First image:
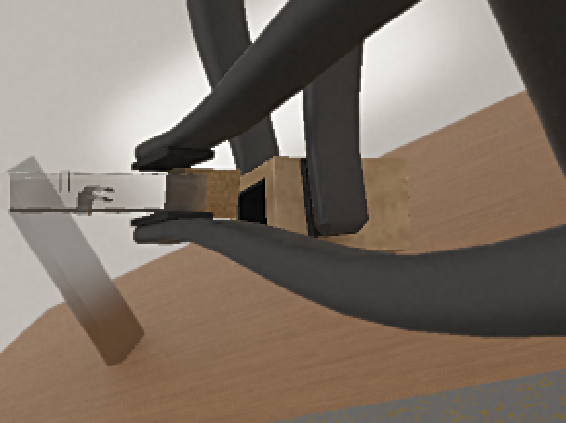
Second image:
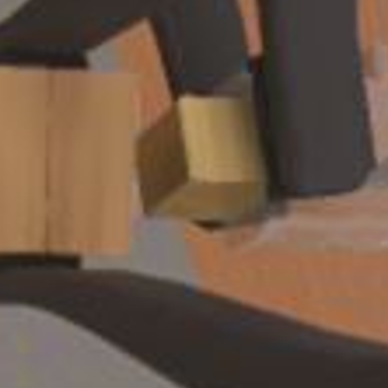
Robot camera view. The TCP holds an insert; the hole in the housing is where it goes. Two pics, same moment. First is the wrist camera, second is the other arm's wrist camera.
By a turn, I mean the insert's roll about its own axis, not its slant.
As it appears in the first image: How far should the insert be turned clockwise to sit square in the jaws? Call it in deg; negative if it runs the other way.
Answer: -10

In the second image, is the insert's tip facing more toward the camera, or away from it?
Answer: toward

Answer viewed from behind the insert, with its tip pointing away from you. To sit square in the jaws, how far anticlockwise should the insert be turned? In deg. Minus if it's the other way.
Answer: 10
